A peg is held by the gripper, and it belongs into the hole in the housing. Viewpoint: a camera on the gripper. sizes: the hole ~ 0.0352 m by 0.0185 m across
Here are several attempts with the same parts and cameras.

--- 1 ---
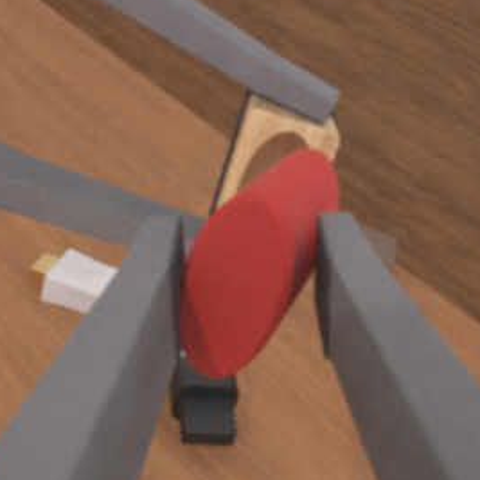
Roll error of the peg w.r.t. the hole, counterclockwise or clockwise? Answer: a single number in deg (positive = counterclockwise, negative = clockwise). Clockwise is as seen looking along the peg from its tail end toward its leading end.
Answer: 0

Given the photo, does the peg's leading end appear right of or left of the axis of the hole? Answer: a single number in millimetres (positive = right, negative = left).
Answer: 4

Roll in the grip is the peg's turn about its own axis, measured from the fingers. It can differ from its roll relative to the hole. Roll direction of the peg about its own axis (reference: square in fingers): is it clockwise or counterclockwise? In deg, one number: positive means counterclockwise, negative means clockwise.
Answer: -20

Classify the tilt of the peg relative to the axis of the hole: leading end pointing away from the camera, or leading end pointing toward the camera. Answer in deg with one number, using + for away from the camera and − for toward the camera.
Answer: 7

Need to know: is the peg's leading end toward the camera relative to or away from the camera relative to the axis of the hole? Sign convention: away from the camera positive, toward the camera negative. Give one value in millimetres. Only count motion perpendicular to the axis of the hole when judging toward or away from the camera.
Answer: -5
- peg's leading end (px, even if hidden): (291, 223)
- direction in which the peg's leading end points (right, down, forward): [0.26, -0.26, 0.93]

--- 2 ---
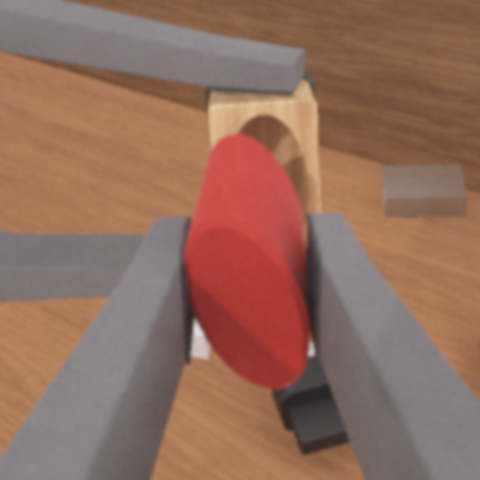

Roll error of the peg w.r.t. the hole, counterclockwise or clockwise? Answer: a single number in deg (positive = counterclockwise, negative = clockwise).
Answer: 15

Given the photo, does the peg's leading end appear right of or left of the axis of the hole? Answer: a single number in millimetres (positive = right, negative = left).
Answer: -3

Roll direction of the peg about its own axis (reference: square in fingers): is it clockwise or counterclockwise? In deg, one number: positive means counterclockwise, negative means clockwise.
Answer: 19

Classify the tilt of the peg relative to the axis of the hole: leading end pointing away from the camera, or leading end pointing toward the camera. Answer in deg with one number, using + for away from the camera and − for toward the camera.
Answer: -3
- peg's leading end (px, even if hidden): (256, 207)
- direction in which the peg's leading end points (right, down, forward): [0.01, -0.43, 0.90]

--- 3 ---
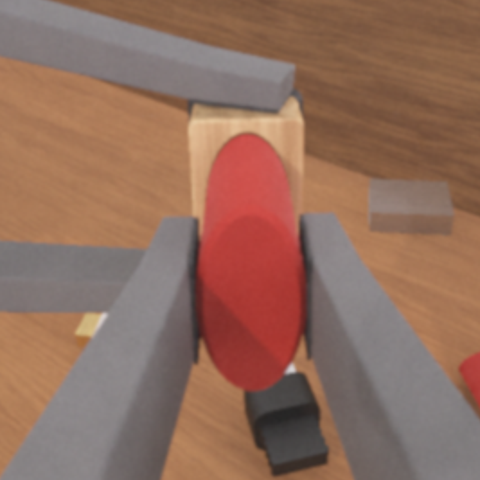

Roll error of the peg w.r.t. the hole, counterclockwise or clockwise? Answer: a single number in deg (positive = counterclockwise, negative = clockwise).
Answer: 0

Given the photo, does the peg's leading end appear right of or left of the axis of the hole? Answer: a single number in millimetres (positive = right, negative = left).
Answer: 0

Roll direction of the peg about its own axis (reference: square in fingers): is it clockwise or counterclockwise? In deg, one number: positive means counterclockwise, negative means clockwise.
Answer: 0

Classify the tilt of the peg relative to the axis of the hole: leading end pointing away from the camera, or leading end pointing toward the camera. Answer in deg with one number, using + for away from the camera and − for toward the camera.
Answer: 0

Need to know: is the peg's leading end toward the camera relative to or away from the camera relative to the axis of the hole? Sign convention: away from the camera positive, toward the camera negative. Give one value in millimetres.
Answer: 0
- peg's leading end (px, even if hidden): (248, 211)
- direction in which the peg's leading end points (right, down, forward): [-0.05, -0.39, 0.92]

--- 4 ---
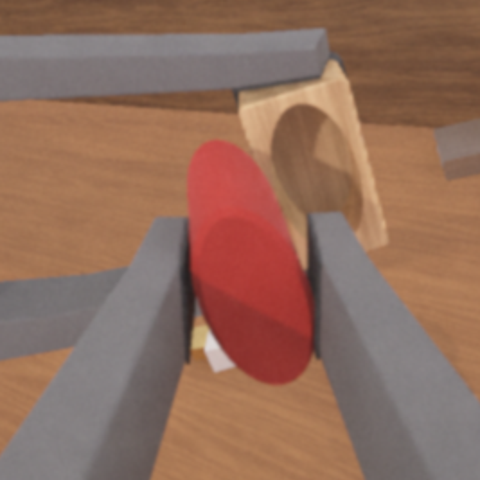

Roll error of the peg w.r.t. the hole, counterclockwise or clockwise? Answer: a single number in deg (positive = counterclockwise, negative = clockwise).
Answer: 2

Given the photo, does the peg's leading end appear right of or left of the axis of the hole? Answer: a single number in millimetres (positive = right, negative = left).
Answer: -18

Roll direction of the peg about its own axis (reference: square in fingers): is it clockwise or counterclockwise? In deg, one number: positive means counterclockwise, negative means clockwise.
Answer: 18

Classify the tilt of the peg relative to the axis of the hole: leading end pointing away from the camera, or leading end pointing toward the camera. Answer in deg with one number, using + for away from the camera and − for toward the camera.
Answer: 0

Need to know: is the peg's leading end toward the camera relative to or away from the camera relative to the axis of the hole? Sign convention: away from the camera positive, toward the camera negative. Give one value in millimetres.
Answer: 4
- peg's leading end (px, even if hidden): (236, 213)
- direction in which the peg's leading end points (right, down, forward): [-0.14, -0.37, 0.92]

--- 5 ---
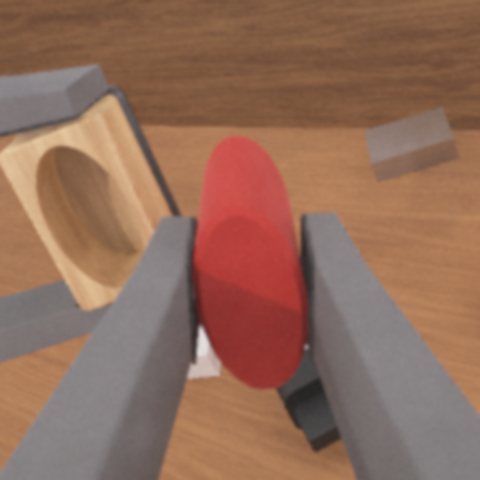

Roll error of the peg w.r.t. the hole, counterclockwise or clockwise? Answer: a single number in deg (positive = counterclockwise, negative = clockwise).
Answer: -11

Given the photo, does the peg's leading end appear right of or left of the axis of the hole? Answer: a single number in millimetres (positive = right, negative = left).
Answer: 32

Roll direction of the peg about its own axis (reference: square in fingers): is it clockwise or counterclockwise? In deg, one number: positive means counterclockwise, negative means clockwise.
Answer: 9

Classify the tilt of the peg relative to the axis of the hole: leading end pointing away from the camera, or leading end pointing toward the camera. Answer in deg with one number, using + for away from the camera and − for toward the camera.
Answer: 0

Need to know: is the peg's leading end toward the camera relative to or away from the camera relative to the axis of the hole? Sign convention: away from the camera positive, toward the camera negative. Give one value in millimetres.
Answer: -10
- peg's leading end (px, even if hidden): (248, 211)
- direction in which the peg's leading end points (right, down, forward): [-0.06, -0.39, 0.92]

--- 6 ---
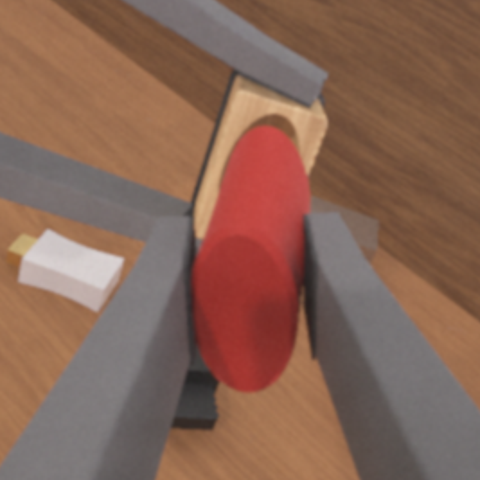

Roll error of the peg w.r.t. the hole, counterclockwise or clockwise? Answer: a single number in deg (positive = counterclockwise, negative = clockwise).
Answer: 19

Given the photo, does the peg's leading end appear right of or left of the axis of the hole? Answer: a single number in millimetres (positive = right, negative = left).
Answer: 2

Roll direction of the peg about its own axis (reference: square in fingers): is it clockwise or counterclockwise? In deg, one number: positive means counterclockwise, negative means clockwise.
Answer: 0

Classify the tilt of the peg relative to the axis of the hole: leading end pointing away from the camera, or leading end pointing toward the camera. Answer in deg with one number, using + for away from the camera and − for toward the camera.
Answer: -6

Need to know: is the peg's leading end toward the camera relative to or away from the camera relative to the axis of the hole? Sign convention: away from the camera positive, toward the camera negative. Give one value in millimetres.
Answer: -6
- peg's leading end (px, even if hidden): (267, 200)
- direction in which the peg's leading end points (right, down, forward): [0.09, -0.50, 0.86]

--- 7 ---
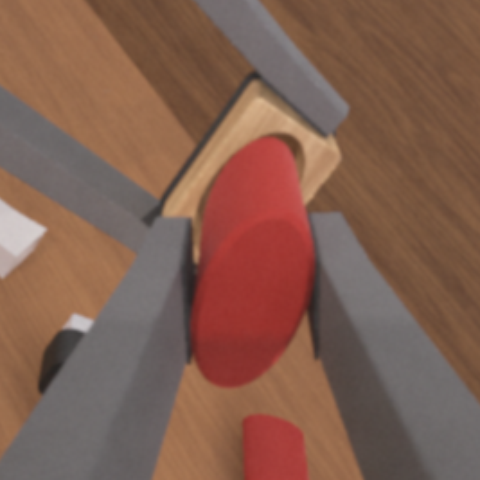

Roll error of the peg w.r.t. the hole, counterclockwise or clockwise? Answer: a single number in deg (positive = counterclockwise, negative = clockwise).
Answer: 17

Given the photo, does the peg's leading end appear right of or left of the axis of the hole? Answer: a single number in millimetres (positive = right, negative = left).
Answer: 0

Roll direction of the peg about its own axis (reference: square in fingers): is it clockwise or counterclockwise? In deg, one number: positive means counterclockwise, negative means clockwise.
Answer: -19

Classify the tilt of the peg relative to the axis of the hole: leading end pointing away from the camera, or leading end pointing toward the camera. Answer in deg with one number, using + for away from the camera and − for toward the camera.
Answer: 0

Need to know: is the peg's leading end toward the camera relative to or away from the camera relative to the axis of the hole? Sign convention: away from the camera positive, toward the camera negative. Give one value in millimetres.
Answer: 0
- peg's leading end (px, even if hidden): (248, 211)
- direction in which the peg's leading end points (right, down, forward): [-0.05, -0.39, 0.92]

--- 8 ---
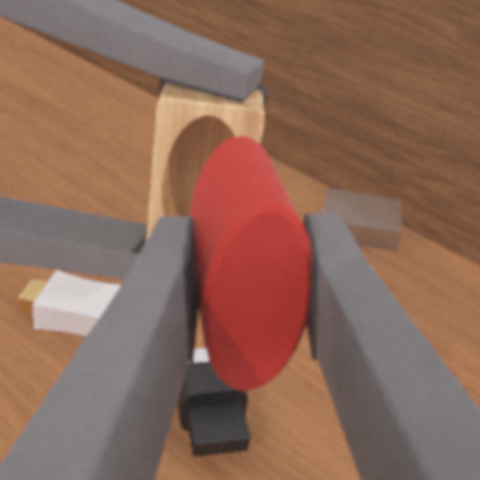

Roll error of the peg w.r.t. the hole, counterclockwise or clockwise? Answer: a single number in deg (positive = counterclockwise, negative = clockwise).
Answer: 0

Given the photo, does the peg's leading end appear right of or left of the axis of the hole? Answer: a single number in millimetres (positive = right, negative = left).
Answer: 7

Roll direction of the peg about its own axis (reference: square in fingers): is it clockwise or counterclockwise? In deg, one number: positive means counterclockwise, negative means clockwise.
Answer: -9

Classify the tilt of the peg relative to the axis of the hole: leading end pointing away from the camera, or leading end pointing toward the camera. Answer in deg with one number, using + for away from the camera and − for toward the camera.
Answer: 1

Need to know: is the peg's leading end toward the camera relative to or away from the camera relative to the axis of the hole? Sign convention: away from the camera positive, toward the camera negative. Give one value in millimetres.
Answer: 0
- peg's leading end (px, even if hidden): (233, 213)
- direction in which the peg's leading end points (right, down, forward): [-0.16, -0.37, 0.91]
